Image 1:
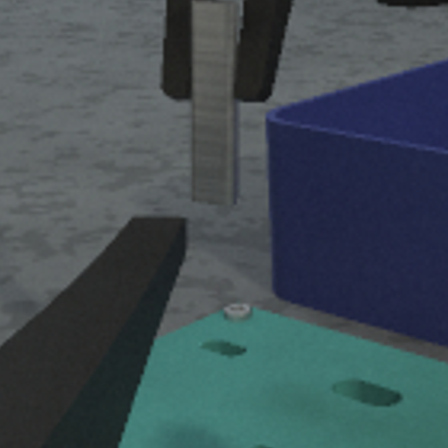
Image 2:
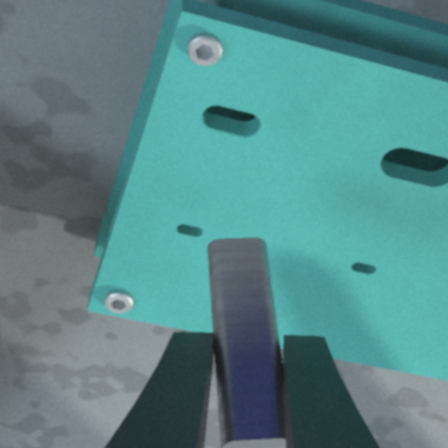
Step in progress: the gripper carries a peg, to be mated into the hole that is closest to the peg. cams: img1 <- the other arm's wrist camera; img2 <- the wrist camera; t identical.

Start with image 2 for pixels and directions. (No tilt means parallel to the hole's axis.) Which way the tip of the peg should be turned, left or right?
It should be turned to the right.
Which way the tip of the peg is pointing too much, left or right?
It points too much to the left.
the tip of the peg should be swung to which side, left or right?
right
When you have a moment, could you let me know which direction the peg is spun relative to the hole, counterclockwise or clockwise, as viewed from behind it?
Counterclockwise
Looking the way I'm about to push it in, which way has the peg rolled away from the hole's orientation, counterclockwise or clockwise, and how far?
Counterclockwise, 16°.
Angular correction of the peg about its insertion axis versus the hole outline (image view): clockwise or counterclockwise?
clockwise
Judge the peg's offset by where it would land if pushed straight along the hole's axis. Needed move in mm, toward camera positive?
2 mm
